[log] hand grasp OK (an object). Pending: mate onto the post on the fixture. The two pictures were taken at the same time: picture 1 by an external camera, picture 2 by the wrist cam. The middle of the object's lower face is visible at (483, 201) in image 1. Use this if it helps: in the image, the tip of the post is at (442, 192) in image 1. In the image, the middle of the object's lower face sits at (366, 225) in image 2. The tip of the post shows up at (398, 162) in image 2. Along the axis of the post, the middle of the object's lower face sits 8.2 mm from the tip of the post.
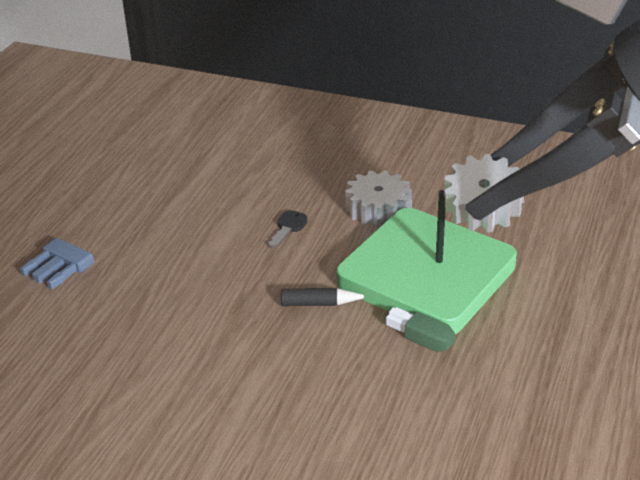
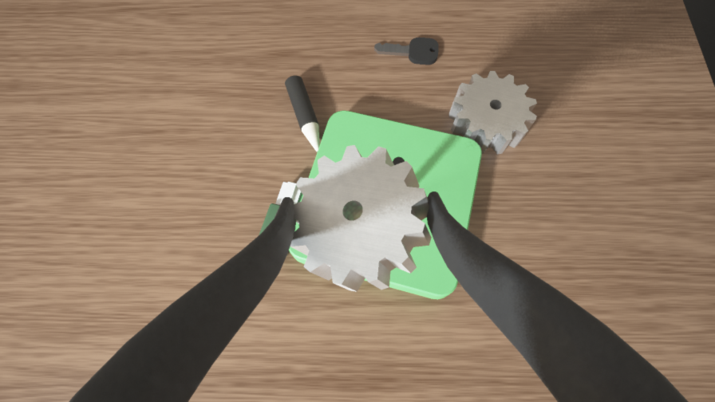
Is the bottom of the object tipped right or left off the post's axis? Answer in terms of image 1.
Right

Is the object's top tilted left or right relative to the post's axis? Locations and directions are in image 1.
Left

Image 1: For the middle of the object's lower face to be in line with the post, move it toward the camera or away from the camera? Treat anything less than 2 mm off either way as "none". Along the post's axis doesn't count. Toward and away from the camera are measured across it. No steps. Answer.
Away

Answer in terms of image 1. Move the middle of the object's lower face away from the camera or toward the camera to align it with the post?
Away

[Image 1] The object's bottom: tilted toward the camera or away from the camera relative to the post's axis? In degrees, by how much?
Away, 15 deg

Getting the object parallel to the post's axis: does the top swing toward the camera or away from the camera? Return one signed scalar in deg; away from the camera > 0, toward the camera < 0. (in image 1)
+15
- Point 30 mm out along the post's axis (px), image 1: (444, 152)
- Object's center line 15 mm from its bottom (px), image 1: (484, 186)
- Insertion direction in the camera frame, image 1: [0.03, 0.79, 0.61]
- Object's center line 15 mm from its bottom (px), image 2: (354, 212)
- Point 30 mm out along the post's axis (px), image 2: (405, 123)
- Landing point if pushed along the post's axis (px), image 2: (366, 231)
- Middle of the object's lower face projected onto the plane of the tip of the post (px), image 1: (483, 212)

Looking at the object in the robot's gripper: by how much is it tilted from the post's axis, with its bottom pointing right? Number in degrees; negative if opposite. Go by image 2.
+15

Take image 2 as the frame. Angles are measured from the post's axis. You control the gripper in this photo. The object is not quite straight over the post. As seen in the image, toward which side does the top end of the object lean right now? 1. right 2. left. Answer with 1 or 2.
2
